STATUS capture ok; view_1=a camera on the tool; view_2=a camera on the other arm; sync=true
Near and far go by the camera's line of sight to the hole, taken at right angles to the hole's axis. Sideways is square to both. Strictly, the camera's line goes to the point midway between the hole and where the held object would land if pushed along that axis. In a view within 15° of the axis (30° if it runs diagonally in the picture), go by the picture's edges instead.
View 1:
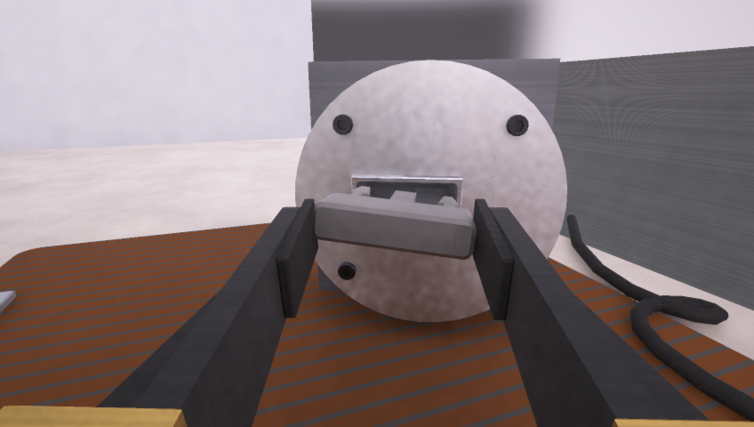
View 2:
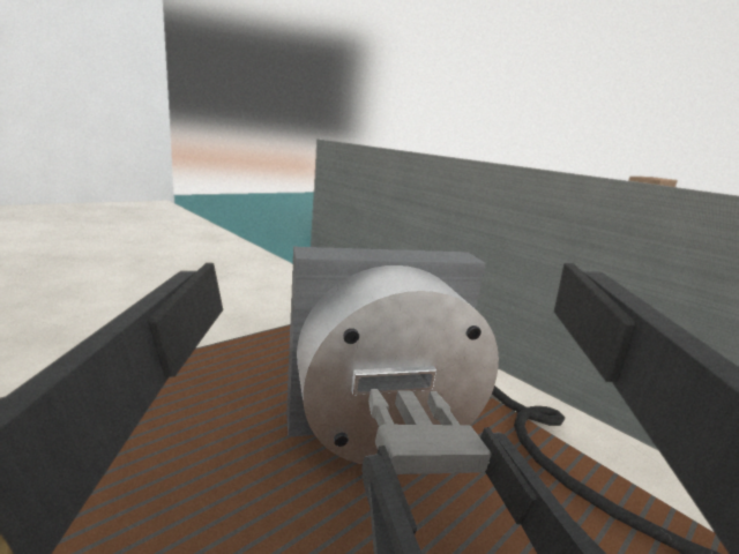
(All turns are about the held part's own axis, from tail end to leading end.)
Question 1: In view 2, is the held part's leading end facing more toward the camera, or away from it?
away
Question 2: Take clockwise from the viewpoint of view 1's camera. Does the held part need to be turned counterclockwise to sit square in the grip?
yes
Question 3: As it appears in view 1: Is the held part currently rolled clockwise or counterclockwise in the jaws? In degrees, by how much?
clockwise, 6°
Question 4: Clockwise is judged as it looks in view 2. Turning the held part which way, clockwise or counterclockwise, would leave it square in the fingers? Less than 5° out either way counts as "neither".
counterclockwise
